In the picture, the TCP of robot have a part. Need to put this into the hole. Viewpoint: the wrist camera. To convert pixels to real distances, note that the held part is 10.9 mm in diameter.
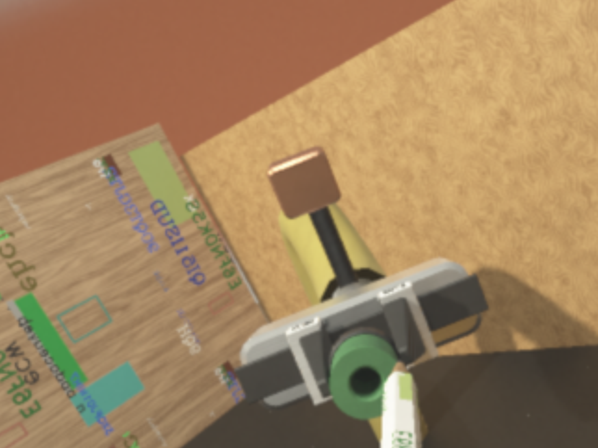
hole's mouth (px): x=366, y=383
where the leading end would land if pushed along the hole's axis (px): x=398, y=358
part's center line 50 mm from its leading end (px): x=401, y=417
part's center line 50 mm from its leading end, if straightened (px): x=411, y=395
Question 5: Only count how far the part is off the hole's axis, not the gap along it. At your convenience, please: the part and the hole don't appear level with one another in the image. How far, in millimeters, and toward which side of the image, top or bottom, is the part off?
Toward the top, 9.6 mm
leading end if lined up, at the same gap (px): x=366, y=386
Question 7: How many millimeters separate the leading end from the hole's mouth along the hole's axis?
Hard to tell when looking along the axis: about 0 to 11 mm. A look from the side would settle it.
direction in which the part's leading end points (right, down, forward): [-0.01, -0.27, 0.96]
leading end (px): x=399, y=360
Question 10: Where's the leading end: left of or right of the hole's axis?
right
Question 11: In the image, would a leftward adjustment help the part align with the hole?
Yes
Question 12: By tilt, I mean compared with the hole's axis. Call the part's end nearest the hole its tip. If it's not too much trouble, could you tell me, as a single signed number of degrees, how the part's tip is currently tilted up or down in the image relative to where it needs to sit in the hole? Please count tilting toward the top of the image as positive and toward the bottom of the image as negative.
+8°
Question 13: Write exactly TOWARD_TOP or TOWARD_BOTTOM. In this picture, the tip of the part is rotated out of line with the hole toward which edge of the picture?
TOWARD_TOP
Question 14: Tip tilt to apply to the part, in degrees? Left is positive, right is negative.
+3°
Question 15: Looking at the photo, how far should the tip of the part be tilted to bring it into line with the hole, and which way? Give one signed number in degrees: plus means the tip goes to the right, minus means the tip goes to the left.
-3°
